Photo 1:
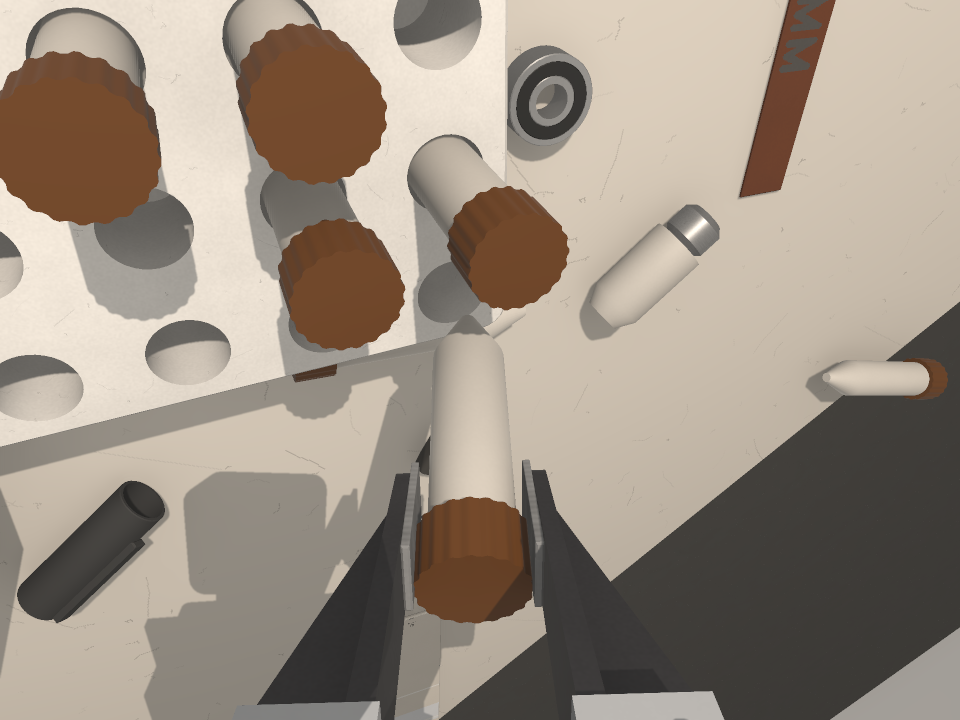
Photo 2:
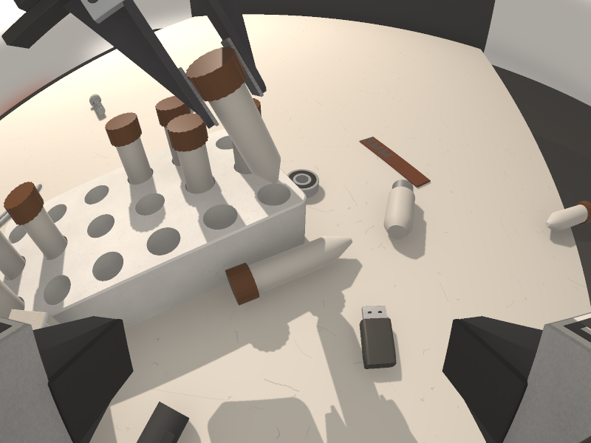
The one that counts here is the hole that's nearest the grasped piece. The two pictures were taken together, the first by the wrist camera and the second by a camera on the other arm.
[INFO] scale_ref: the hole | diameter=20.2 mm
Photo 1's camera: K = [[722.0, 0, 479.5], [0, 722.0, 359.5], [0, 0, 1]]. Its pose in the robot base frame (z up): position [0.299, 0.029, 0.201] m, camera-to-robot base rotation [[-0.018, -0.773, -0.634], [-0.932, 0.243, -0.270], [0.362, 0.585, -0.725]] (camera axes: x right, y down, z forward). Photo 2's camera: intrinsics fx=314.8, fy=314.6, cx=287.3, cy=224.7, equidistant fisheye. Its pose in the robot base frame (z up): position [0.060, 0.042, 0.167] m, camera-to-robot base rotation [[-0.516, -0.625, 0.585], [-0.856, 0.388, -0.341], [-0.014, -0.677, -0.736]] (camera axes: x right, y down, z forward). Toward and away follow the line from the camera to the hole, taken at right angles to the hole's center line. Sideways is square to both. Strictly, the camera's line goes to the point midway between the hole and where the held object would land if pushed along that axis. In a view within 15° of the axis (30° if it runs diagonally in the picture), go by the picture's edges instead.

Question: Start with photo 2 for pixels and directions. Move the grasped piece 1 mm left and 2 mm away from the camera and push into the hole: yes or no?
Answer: No. Swing the grasped piece's rear end 17° right and 10° away from the camera, pivoting on its tip. Then make that move, and guide it straight in.
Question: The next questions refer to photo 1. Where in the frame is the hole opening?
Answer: (452, 292)
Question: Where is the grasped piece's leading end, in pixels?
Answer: (467, 321)
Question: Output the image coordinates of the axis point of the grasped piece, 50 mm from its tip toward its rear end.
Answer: (470, 461)
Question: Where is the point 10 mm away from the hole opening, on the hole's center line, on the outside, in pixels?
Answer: (464, 312)
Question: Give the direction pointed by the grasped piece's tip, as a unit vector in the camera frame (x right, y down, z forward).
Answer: [-0.03, -0.64, 0.76]
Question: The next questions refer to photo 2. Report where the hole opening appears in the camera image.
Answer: (273, 194)
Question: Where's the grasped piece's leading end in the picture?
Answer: (274, 180)
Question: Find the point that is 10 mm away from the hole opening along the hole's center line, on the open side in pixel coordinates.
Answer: (273, 181)
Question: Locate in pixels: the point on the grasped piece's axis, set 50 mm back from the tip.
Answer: (239, 116)
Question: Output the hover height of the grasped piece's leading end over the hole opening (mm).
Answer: 12 mm
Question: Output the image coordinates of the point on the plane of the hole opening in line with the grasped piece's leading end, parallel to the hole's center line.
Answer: (275, 195)
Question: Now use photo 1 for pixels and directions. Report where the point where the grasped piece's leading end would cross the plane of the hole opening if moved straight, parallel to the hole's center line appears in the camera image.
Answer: (452, 298)
